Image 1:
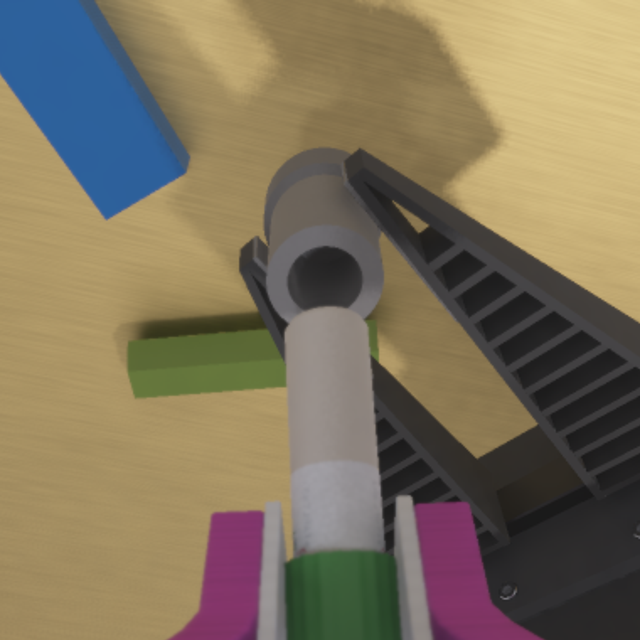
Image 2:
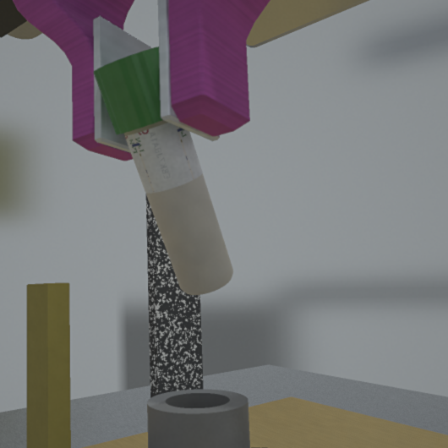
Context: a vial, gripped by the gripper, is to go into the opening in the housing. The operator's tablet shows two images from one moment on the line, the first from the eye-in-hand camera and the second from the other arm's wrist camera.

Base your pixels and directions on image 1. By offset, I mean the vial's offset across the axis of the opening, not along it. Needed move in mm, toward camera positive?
-5.3 mm

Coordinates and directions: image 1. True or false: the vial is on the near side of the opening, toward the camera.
True

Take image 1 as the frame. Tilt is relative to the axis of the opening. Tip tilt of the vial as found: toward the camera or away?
As found, the tip is tilted 29° toward the camera.

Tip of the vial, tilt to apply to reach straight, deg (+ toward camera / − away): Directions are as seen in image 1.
-29°

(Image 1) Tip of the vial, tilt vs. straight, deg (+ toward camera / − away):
29°
